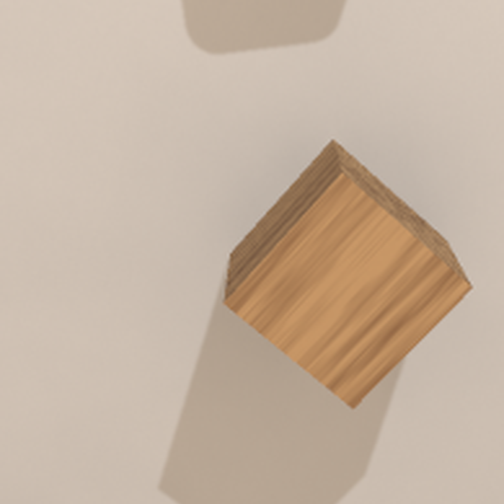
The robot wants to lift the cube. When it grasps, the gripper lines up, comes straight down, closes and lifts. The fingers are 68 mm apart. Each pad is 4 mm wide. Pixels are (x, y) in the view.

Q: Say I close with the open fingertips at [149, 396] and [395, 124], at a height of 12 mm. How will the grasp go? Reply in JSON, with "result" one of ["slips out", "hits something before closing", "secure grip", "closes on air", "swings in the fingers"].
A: {"result": "secure grip"}
